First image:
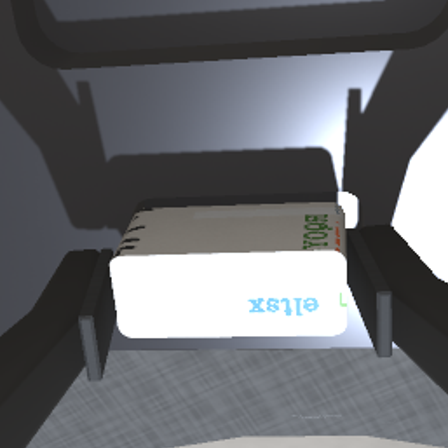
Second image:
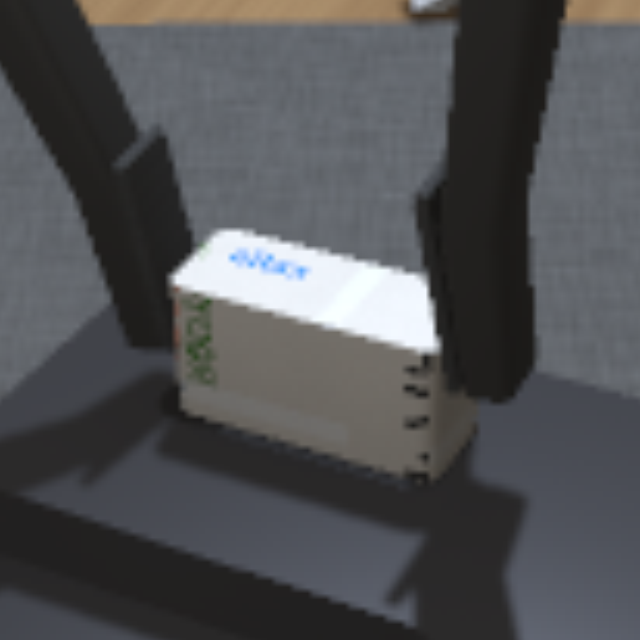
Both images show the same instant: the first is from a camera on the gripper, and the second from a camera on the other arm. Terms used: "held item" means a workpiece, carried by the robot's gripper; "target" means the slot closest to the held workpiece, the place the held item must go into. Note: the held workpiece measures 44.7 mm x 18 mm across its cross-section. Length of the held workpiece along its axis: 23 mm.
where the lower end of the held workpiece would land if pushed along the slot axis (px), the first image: x=239, y=243

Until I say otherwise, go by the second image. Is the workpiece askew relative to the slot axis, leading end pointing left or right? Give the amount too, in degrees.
right, 1°
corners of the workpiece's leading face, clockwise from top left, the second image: x=229, y=350, x=482, y=420, x=433, y=485, x=173, y=409
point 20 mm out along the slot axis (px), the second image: x=317, y=304
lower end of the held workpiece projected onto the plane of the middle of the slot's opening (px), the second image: x=326, y=417
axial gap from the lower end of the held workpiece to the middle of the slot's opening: 0.5 mm
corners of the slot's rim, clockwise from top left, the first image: x=128, y=199, x=363, y=190, x=363, y=285, x=142, y=290
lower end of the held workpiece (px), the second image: x=326, y=414
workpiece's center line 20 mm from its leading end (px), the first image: x=229, y=288
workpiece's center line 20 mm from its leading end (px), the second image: x=324, y=306
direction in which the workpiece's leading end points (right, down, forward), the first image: [0.12, -0.47, 0.87]
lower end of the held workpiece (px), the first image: x=239, y=244
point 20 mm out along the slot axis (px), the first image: x=238, y=289

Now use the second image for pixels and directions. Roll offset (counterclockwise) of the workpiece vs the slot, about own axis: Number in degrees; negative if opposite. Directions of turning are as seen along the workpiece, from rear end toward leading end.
0
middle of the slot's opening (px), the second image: x=316, y=415

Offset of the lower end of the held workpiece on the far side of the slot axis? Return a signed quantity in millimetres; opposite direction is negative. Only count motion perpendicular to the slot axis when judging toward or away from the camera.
-0.7

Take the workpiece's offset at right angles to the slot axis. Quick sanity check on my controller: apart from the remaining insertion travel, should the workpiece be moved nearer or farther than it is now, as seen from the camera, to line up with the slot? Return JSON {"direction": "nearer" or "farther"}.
{"direction": "farther"}
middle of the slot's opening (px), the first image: x=247, y=242
